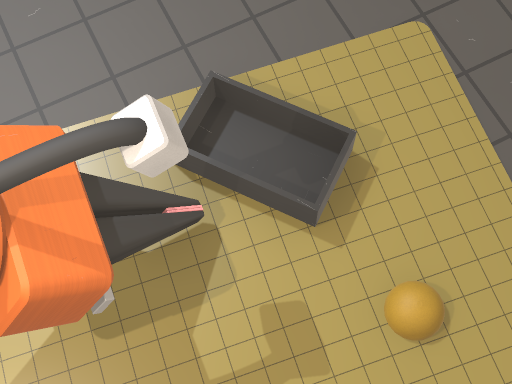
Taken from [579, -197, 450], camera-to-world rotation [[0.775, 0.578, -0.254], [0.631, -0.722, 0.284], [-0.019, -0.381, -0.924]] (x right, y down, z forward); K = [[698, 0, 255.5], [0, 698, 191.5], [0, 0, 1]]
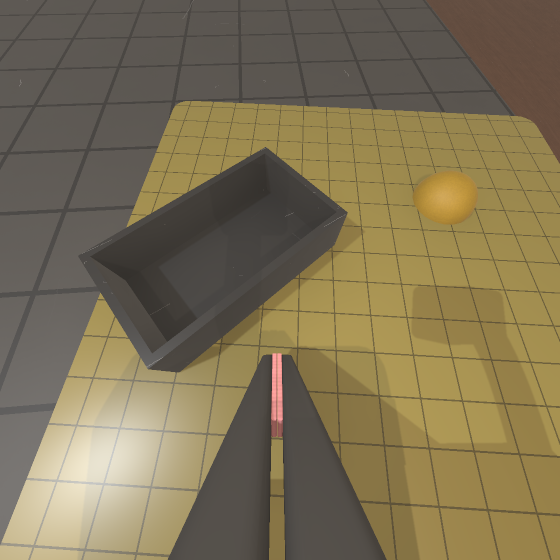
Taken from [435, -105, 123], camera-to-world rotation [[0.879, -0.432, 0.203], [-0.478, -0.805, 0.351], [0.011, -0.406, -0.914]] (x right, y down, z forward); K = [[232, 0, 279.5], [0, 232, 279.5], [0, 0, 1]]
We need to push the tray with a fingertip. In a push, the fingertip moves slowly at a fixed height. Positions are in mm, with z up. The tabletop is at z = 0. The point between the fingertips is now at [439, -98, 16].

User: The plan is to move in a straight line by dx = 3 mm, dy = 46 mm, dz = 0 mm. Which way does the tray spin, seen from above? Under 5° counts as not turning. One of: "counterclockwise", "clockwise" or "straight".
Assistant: straight

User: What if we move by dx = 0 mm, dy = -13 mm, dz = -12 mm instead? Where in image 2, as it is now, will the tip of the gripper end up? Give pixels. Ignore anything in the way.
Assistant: [290, 389]

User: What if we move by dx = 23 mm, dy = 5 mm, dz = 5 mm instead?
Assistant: [318, 323]

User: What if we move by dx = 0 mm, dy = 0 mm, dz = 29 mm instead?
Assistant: [277, 353]
